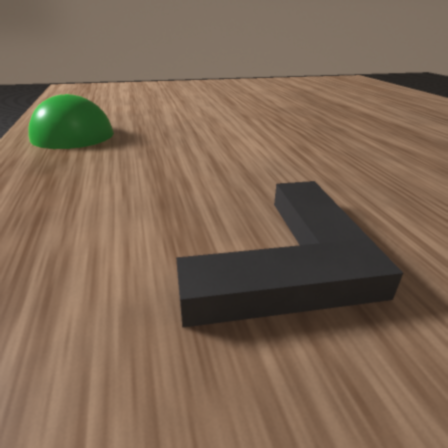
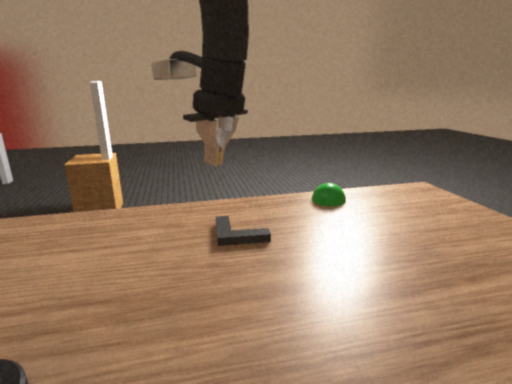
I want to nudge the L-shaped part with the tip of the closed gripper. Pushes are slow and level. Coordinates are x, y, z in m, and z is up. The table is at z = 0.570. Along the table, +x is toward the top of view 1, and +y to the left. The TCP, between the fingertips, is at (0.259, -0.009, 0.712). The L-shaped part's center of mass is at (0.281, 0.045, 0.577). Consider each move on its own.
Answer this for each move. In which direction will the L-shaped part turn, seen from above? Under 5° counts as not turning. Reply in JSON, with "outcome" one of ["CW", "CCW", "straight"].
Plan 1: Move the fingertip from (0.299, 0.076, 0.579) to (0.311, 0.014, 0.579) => {"outcome": "CW"}
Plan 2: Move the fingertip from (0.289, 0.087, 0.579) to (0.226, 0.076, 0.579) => {"outcome": "CCW"}
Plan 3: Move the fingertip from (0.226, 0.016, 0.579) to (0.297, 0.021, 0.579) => {"outcome": "CCW"}
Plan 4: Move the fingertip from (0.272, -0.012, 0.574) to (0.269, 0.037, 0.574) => {"outcome": "CW"}
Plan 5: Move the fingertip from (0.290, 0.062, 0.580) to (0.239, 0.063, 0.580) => {"outcome": "CCW"}
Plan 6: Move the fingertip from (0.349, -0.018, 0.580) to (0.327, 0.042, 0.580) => {"outcome": "CCW"}
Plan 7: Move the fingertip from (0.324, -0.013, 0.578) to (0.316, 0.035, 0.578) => {"outcome": "CCW"}
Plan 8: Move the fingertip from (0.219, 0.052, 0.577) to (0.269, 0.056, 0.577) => {"outcome": "CW"}
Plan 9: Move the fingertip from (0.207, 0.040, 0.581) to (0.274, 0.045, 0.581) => {"outcome": "straight"}
